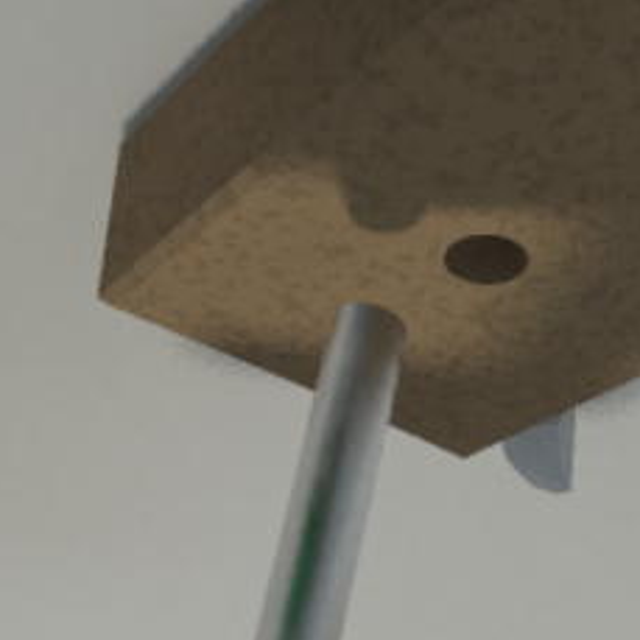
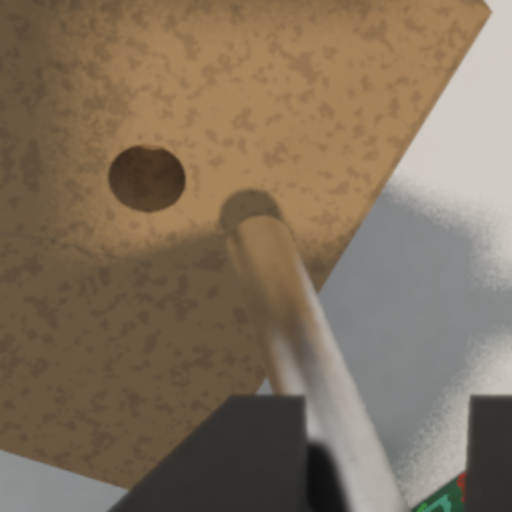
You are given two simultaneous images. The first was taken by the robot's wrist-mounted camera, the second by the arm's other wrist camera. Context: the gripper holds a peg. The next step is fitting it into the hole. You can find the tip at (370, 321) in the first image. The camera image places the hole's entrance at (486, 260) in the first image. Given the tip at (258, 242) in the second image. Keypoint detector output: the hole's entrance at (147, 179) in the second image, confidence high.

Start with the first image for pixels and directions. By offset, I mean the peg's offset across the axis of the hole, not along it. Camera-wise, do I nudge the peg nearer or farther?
farther

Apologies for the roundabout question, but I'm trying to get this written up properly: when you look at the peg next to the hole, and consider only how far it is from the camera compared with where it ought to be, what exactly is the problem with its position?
It's too close to the camera

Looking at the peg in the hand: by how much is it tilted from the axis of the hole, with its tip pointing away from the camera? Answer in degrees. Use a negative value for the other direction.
3

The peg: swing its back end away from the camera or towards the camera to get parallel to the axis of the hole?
away
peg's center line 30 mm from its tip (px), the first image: (303, 613)
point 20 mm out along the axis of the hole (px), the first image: (489, 436)
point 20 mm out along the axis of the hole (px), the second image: (136, 272)
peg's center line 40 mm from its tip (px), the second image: (357, 502)
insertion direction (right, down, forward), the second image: [-0.14, -0.49, 0.86]
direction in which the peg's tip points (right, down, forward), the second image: [-0.29, -0.49, 0.82]
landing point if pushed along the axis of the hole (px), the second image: (254, 194)
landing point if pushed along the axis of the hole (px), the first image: (373, 227)
